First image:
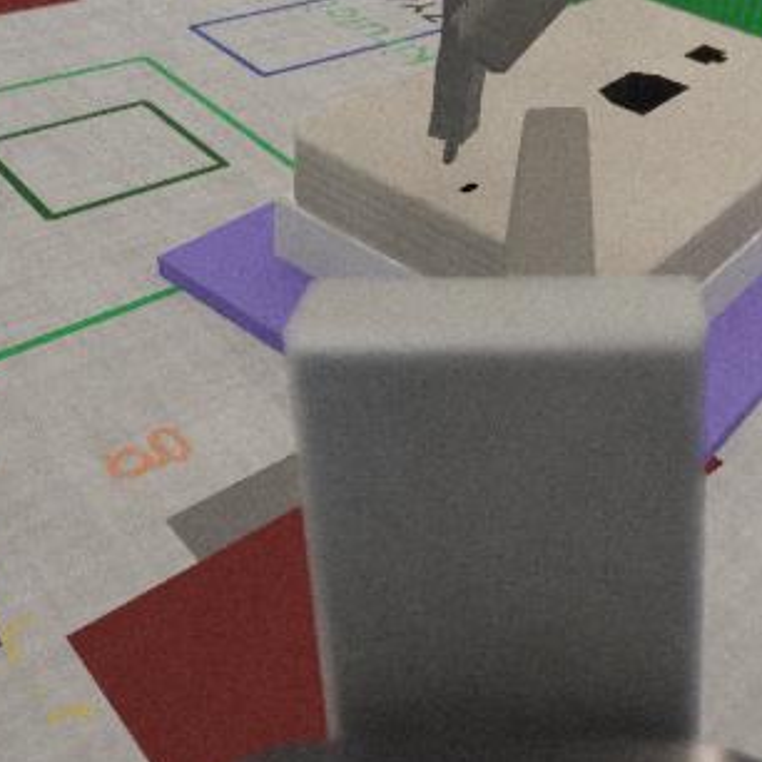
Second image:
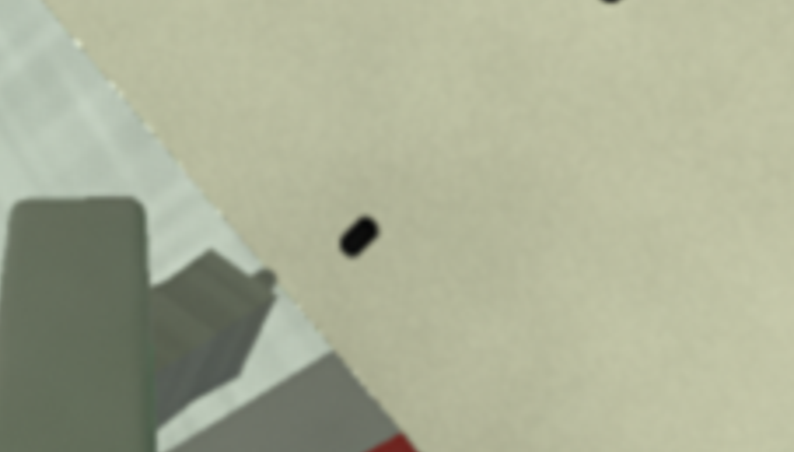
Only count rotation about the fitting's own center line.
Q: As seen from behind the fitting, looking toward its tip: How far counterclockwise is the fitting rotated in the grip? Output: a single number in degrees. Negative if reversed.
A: -26
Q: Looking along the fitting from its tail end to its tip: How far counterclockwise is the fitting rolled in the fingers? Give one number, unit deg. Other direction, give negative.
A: -26
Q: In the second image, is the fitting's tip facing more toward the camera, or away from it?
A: Away
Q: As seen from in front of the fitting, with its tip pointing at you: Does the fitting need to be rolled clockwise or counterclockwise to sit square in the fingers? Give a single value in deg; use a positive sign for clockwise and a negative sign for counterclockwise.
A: 26
